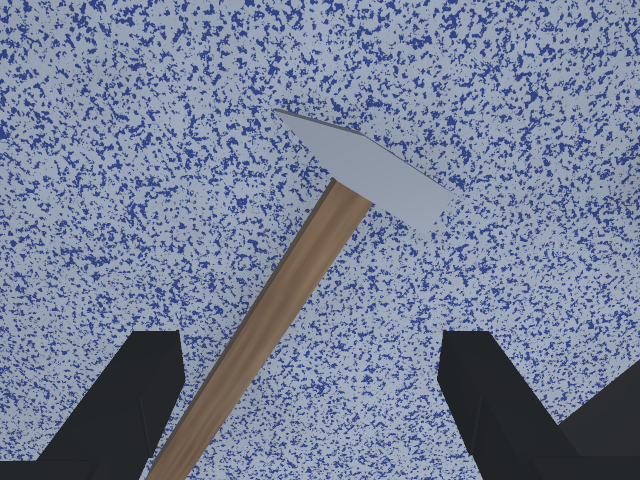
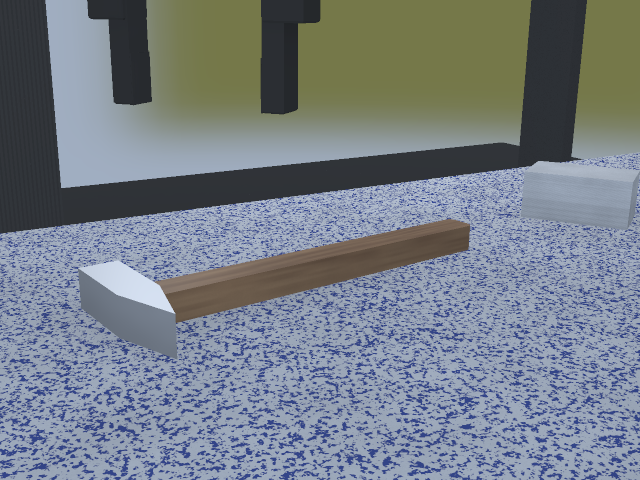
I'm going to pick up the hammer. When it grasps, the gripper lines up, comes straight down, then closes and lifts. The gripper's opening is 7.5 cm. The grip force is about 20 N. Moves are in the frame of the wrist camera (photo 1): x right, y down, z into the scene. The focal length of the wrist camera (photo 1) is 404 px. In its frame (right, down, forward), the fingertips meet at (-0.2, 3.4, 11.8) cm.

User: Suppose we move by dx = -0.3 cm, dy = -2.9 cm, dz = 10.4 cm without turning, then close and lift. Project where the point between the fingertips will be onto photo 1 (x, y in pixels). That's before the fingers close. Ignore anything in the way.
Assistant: (311, 247)

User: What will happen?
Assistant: It's held firmly, and lifts cleanly.

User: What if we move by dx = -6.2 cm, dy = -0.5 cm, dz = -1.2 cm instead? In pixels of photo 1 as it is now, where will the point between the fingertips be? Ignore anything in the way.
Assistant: (74, 349)

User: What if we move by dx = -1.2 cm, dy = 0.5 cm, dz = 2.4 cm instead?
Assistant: (278, 348)

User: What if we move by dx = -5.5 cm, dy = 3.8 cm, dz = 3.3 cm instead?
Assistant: (166, 432)

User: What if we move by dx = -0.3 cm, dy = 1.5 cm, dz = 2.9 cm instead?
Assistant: (304, 373)

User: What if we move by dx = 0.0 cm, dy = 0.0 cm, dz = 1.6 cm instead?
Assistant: (313, 341)

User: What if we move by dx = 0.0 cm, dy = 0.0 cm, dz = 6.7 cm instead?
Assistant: (314, 313)

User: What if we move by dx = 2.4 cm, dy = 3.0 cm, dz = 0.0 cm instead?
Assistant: (395, 456)
